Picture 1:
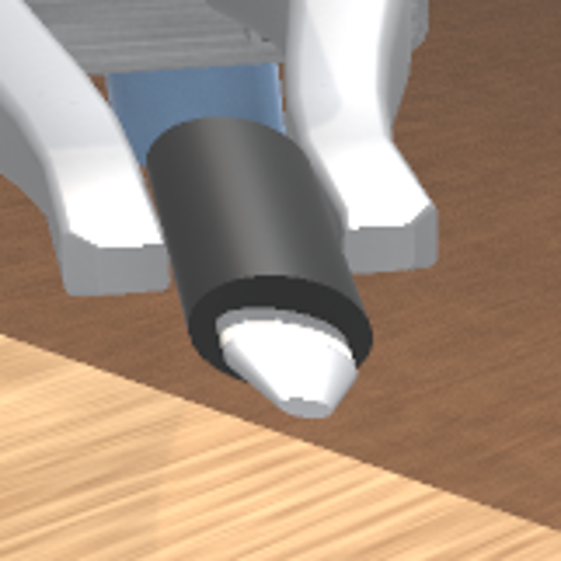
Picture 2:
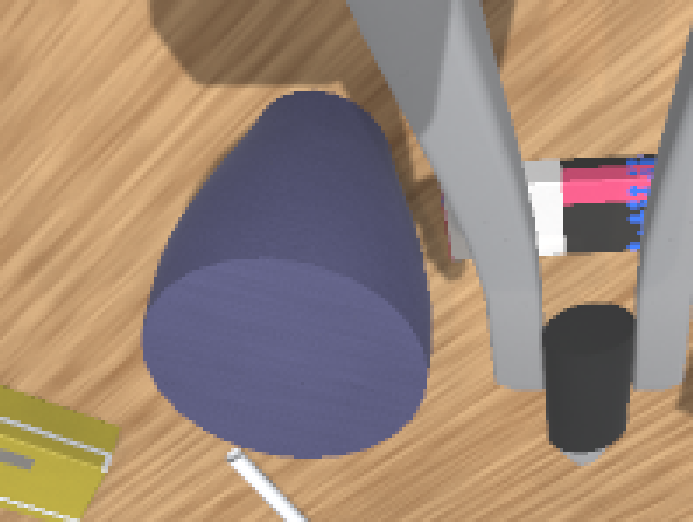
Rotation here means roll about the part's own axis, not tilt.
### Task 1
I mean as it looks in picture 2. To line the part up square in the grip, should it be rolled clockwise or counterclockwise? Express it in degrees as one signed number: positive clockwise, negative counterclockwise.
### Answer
16
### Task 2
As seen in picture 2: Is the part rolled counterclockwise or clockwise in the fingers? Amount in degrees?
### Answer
Counterclockwise, 16 degrees
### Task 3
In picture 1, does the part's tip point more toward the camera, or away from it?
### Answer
Toward
